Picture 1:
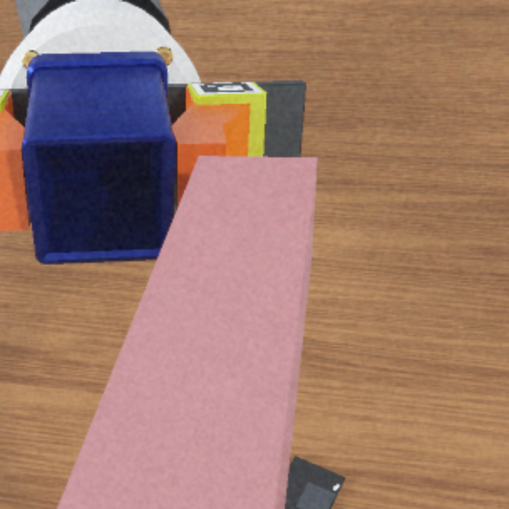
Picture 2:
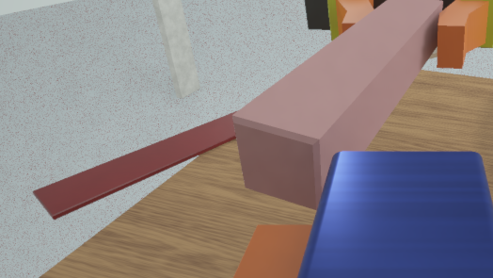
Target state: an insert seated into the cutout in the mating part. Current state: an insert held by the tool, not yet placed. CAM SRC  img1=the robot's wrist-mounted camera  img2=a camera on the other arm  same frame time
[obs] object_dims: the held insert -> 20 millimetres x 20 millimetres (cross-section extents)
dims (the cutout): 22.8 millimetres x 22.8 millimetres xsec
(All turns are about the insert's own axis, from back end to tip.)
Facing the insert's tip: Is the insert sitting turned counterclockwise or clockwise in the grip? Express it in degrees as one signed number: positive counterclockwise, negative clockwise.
-5
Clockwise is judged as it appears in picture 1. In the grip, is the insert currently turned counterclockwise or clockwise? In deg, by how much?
counterclockwise, 5°
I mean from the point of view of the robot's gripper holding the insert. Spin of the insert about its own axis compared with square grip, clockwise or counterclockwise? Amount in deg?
counterclockwise, 5°
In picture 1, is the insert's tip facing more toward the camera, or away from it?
away
